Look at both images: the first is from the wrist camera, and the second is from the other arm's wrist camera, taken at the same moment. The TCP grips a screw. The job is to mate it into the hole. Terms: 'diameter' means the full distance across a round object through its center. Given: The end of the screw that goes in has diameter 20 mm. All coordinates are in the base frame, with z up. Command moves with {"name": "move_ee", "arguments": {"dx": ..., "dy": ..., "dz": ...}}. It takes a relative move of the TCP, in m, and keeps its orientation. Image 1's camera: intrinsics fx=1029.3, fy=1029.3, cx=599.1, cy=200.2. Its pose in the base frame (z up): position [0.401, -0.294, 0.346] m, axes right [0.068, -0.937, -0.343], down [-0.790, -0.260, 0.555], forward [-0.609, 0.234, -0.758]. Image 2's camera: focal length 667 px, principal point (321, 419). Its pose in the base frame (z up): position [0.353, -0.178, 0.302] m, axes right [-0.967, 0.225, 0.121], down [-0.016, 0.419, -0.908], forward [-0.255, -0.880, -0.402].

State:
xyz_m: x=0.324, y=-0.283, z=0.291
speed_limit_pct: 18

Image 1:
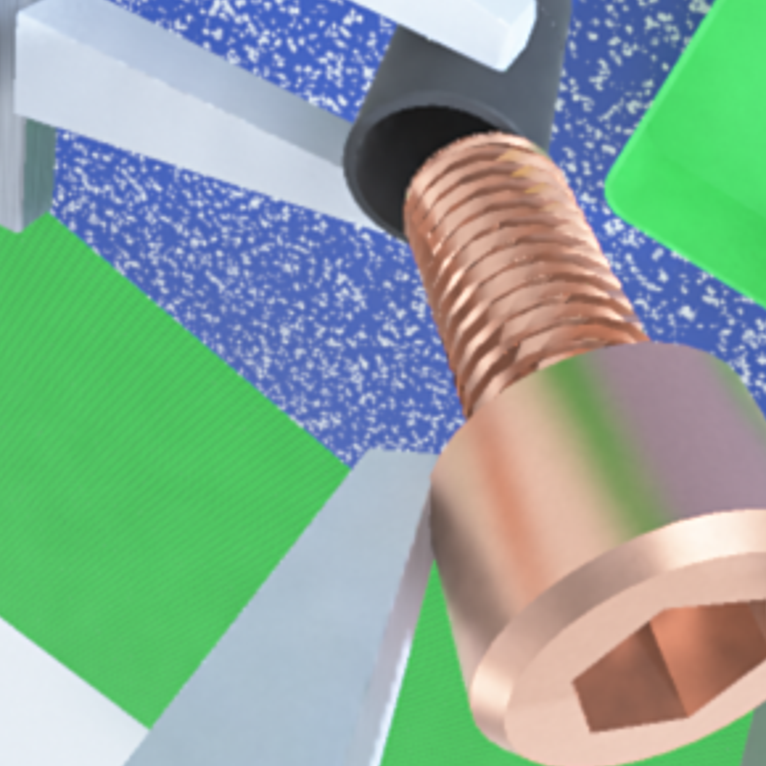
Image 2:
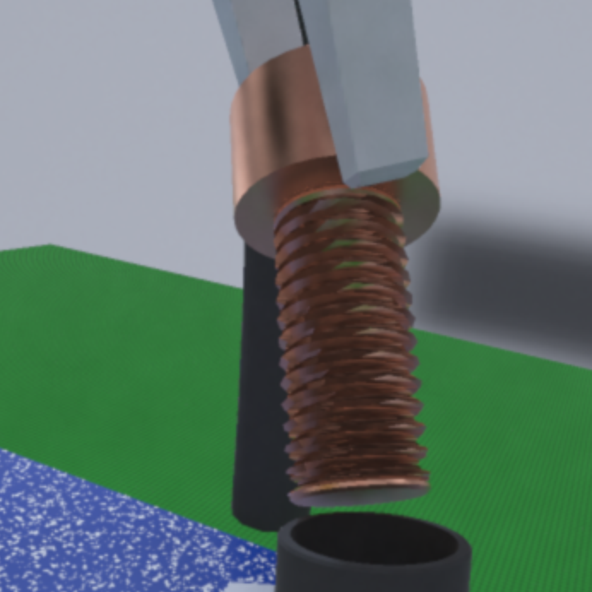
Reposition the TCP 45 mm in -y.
{"name": "move_ee", "arguments": {"dx": 0.000, "dy": -0.045, "dz": 0.000}}
